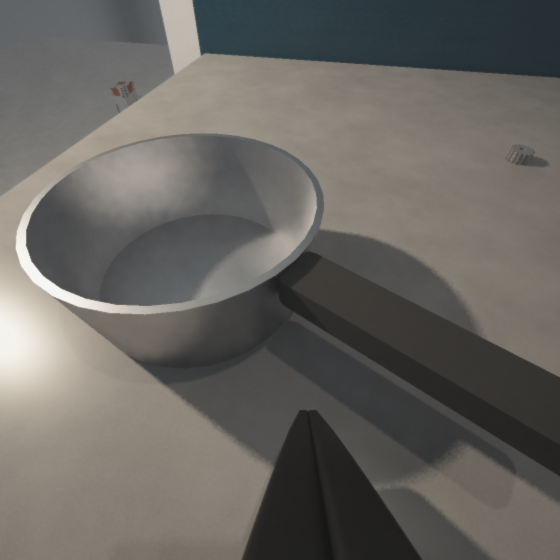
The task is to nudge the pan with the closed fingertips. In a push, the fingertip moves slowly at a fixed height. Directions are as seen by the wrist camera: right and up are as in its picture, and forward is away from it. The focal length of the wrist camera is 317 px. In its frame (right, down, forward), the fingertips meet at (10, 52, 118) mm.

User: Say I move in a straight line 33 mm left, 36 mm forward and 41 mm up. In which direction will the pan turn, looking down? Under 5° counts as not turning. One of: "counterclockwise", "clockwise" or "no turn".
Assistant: no turn
